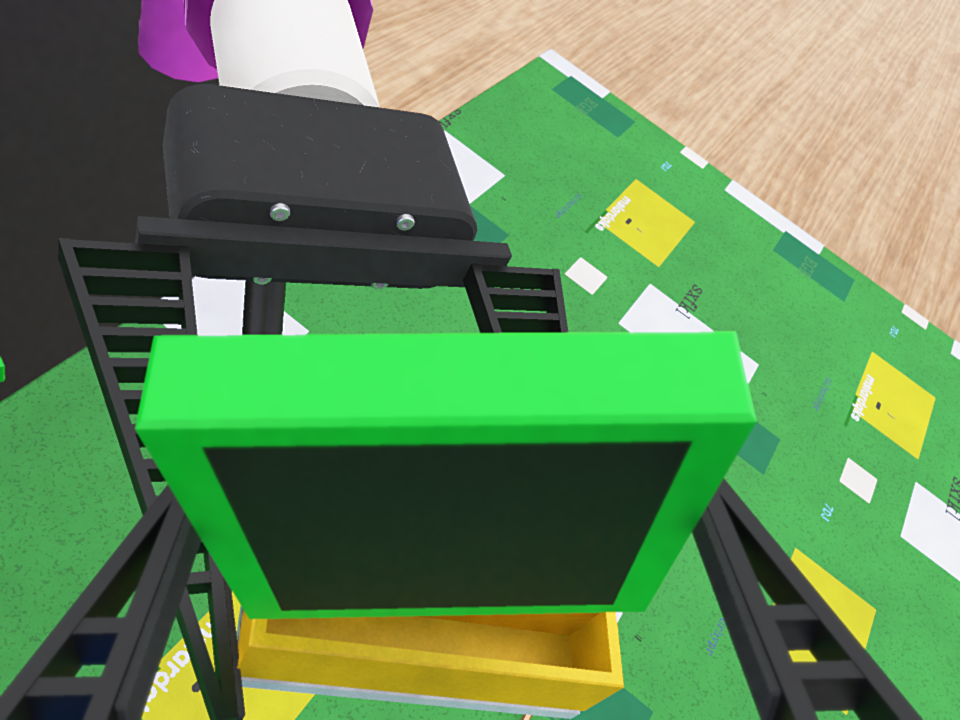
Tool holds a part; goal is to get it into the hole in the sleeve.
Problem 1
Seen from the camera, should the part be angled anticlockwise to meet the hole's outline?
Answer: No
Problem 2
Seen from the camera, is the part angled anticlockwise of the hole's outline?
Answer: Yes
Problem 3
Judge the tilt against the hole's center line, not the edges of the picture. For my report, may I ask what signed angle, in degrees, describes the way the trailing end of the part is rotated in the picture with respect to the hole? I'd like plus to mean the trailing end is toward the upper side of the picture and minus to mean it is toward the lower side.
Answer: -3.3°
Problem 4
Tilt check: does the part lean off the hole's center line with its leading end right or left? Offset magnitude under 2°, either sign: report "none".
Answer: Right
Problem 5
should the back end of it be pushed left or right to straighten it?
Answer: right
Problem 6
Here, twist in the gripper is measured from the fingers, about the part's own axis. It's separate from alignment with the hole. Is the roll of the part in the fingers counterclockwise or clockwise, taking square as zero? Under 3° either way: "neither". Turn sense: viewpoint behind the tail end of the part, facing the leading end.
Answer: neither
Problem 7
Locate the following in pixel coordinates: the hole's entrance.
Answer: [449, 619]
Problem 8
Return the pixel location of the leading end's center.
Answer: [448, 582]
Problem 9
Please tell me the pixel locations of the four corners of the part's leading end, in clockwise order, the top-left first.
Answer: [261, 556], [631, 550], [639, 609], [254, 616]
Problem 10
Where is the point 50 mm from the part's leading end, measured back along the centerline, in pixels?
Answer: [448, 450]
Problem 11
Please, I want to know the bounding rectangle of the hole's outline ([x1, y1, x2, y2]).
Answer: [265, 562, 612, 672]
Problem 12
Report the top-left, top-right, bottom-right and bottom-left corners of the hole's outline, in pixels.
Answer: [274, 562], [605, 608], [612, 672], [265, 633]
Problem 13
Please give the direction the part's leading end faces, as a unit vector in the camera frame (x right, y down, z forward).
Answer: [-0.03, 0.55, 0.84]
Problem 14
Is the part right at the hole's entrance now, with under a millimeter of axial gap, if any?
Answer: No
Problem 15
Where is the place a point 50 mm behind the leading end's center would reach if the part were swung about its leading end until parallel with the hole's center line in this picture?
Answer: [572, 443]
